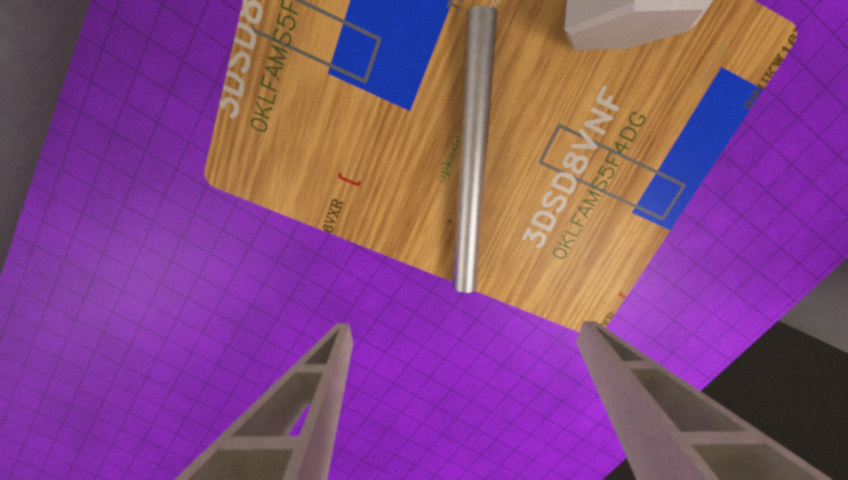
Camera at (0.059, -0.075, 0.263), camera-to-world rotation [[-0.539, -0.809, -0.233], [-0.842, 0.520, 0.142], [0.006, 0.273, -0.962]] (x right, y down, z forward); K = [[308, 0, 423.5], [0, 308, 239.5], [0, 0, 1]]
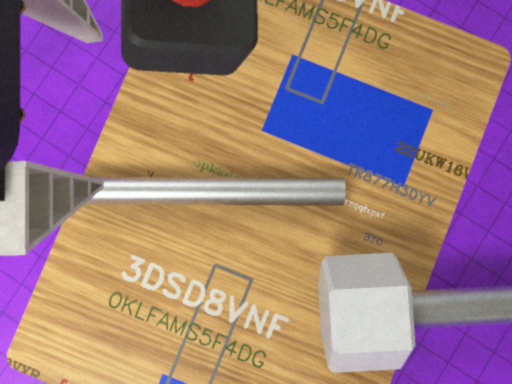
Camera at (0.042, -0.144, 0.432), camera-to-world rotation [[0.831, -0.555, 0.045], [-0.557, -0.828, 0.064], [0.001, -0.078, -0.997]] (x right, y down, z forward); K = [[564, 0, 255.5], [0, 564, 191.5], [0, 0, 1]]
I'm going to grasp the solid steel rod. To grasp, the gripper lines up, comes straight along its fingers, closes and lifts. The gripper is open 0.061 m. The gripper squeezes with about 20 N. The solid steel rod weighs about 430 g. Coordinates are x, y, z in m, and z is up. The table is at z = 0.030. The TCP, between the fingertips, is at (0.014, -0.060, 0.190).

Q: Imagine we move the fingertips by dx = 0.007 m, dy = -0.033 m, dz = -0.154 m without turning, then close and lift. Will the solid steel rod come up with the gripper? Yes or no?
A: Yes

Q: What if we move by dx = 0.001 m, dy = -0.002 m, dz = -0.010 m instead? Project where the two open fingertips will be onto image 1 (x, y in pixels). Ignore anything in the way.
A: (362, 309) and (568, 307)

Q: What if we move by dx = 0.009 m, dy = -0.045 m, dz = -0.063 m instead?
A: (455, 187) and (594, 186)

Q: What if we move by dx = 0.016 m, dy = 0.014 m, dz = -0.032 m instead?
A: (312, 269) and (481, 267)

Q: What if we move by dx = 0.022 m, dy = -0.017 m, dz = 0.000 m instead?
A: (354, 233) and (604, 231)

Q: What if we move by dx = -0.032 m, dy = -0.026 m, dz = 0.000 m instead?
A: (494, 373) and (712, 370)

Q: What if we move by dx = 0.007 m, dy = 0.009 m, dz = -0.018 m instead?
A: (326, 300) and (516, 298)

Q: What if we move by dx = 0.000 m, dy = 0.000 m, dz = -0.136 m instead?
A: (394, 222) and (482, 221)
